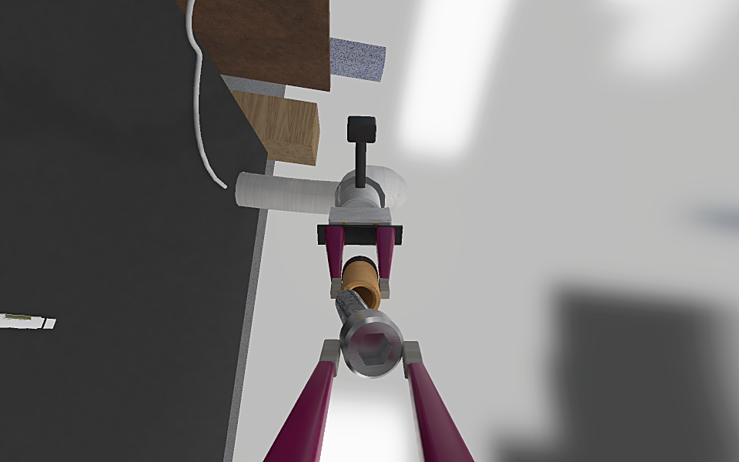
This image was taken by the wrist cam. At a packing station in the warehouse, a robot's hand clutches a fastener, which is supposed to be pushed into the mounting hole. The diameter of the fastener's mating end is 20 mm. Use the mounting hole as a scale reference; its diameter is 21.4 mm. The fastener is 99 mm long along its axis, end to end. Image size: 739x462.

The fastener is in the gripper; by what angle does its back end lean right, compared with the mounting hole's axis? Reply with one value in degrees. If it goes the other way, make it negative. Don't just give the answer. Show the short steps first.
Tip at x=347, y=301
50 mm back along its center line: x=358, y=320
If it were straight, that would be at x=345, y=331
The difference has a component of 12.8 px right
At about 1.59 px/mm, that's 12.8 / 1.59 = 8.1 mm
Its back end leans asin(8.1 / 50) = 9° that way, so its tip points left
=> +9
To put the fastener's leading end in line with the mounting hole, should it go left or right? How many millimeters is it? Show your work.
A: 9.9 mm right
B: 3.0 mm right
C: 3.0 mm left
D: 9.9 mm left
Tip at x=347, y=301, mounting hole at x=360, y=300
Gap along the axis ≈ 3.2 mm
Pushed straight in, it lands at x=347, y=299
Its miss has a component of 12.6 px left
Scale that way ≈ 1.27 px/mm
Offset = 12.6 / 1.27 = 9.9 mm
=> A
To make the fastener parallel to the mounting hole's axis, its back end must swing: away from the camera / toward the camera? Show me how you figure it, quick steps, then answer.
Tip at x=347, y=301
50 mm back along its center line: x=358, y=320
If it were straight, that would be at x=345, y=331
The difference has a component of 11.0 px toward the camera
At about 1.49 px/mm, that's 11.0 / 1.49 = 7.4 mm
Its back end leans asin(7.4 / 50) = 9° that way, so its tip points away from the camera
=> away
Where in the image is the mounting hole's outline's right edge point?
x=373, y=300
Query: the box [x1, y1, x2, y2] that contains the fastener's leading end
[335, 289, 358, 312]
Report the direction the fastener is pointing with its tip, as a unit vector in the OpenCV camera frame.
[-0.20, -0.03, 0.98]
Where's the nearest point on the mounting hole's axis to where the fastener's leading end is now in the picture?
x=360, y=301
